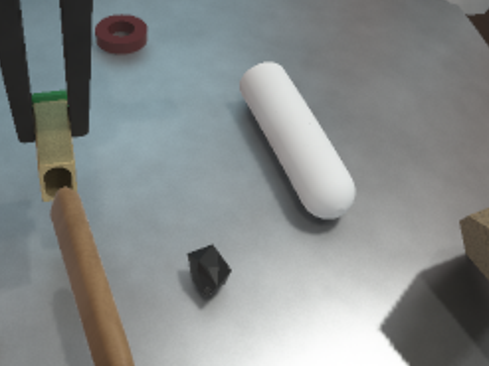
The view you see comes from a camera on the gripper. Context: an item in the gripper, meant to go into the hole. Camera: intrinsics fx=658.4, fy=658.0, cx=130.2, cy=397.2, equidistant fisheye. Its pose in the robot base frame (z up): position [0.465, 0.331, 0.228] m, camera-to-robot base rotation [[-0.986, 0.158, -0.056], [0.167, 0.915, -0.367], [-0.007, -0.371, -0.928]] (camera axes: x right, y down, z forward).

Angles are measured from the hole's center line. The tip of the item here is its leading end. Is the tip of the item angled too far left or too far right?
Too far left

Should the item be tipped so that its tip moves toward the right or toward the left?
Its tip should move toward the right.

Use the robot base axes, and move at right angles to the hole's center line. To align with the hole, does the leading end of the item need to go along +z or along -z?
-z

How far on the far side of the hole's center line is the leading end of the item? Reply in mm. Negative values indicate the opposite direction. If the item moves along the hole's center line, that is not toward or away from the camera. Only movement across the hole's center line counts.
-22.7

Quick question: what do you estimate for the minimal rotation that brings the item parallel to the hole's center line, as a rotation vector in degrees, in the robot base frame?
[0, 1, -8]

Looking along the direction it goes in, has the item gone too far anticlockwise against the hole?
No

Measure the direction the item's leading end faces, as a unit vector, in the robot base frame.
[0.11, -0.99, -0.07]

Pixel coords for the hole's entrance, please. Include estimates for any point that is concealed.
[58, 182]

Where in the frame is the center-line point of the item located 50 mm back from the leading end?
[104, 333]

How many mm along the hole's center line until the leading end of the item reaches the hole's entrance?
29.0 mm

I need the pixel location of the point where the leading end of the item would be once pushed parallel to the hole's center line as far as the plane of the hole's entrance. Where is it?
[55, 134]
